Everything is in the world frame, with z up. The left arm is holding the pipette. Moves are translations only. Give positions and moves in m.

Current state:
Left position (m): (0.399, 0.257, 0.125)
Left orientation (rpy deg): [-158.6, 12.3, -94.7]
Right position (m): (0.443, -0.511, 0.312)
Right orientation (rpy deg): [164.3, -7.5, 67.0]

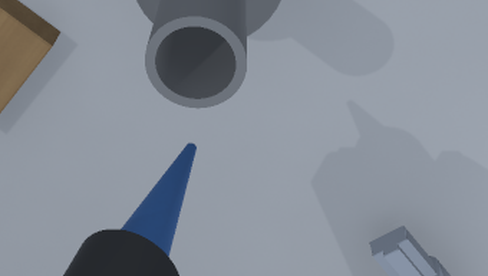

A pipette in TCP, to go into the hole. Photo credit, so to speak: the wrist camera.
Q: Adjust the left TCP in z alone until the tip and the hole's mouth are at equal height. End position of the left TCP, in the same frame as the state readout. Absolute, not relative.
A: (0.399, 0.257, 0.125)
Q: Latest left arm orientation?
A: [-158.6, 12.3, -94.7]
